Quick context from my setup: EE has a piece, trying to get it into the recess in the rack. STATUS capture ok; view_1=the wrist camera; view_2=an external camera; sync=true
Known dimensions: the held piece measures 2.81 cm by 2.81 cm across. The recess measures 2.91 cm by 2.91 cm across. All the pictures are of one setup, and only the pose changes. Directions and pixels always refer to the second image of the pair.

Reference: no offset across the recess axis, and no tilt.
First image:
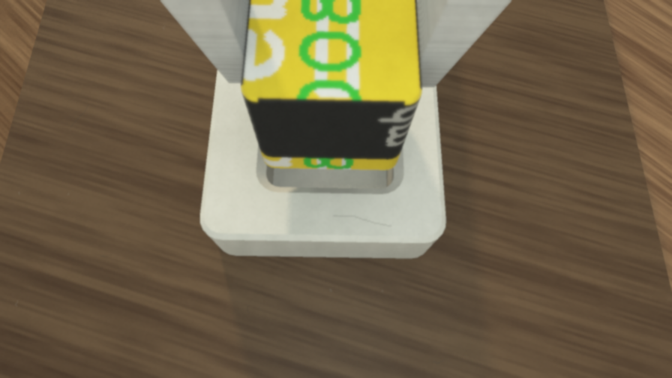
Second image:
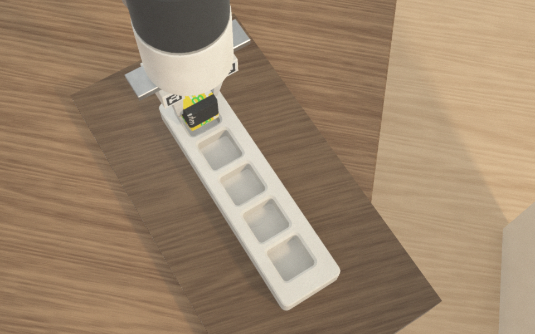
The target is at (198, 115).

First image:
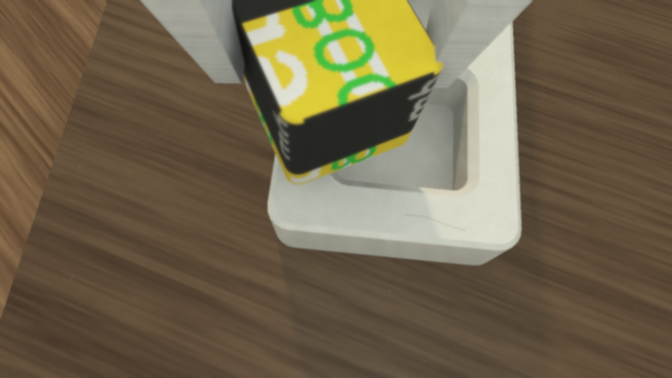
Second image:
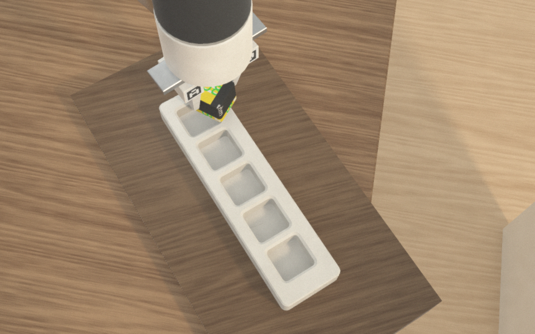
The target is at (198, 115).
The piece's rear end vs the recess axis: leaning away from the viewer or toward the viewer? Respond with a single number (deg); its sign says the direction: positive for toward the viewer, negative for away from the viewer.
1
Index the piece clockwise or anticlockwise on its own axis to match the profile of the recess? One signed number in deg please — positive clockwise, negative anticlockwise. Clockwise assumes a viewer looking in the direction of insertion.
30
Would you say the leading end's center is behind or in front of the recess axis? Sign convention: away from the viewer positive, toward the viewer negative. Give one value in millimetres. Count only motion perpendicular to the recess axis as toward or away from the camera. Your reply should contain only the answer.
7.8
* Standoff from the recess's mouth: 3.6 mm

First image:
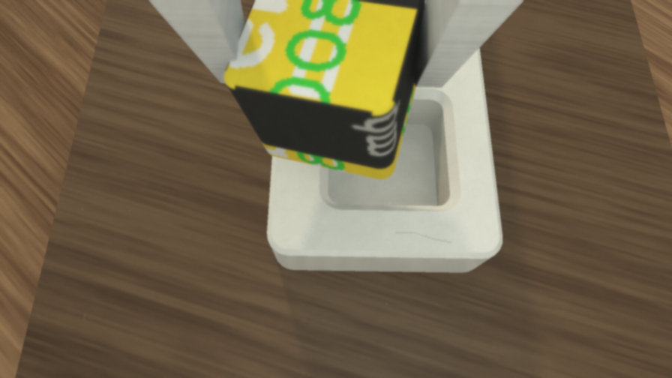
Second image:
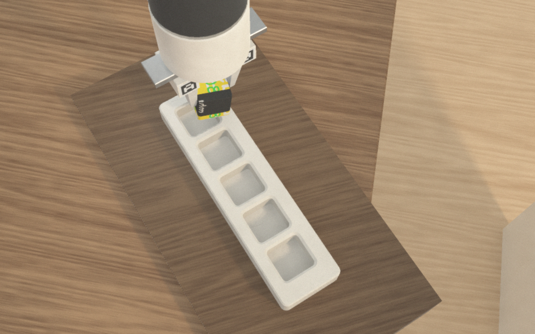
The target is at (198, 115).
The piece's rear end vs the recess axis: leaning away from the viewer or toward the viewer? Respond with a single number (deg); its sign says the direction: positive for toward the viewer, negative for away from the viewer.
-4
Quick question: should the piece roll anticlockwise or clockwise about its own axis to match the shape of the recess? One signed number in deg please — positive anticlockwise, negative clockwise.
15
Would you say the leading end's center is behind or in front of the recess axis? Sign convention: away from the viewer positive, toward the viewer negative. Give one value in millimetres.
2.7
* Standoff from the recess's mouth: 13.0 mm
